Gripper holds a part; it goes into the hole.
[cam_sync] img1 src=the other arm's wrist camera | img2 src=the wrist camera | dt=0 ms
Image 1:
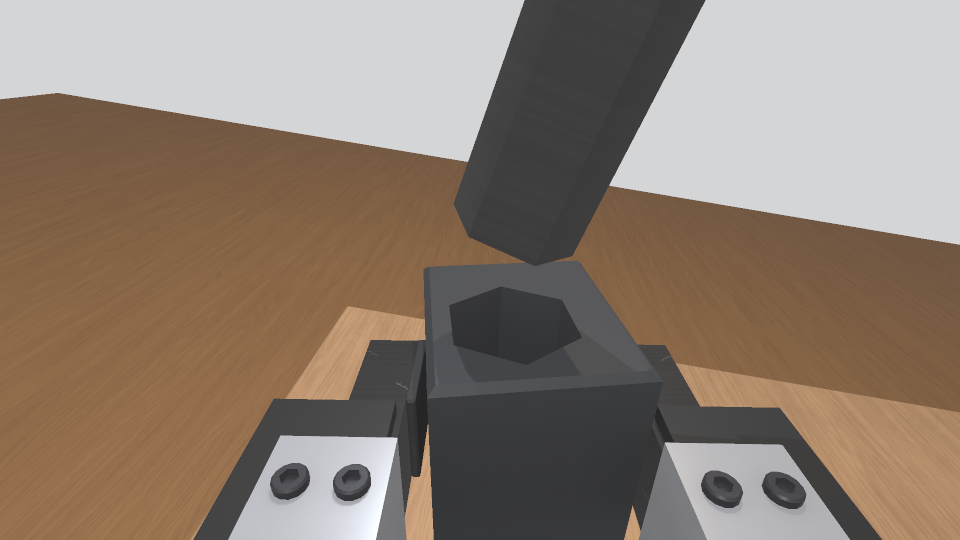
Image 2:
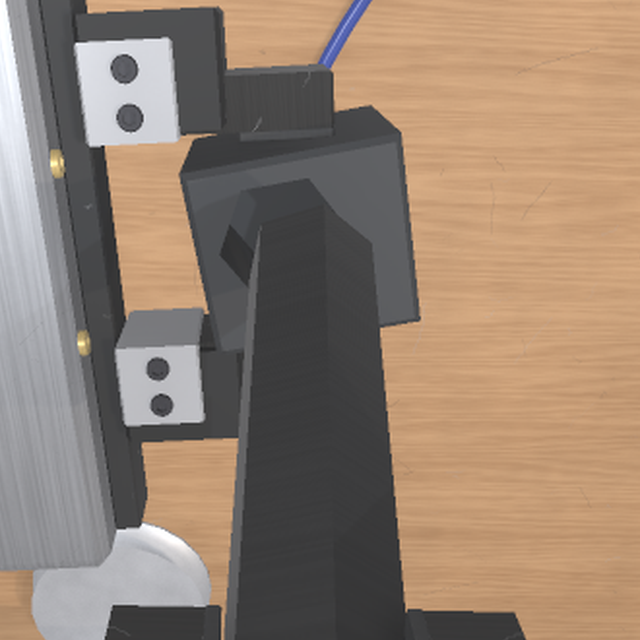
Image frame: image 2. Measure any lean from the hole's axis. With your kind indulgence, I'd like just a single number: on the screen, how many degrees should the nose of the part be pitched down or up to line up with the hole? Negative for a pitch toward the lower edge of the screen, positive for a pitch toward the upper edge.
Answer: -19°

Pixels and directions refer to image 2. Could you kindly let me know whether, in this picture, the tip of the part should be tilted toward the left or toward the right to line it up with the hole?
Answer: The tip should be tilted toward the left.

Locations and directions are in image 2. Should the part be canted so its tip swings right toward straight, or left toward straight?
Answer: Left

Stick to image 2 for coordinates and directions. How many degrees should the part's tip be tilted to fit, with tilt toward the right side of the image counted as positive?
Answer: -2°

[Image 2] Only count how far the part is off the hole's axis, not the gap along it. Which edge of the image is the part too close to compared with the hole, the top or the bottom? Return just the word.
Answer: top

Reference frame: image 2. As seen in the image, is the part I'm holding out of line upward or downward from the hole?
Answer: upward

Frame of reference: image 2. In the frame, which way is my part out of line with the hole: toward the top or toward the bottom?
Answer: top

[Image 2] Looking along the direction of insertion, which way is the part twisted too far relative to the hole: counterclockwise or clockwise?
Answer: counterclockwise

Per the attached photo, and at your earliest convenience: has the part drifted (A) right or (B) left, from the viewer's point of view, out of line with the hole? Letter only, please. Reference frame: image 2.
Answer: A

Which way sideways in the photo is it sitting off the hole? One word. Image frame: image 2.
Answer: right

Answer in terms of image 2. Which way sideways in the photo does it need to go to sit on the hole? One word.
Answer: left
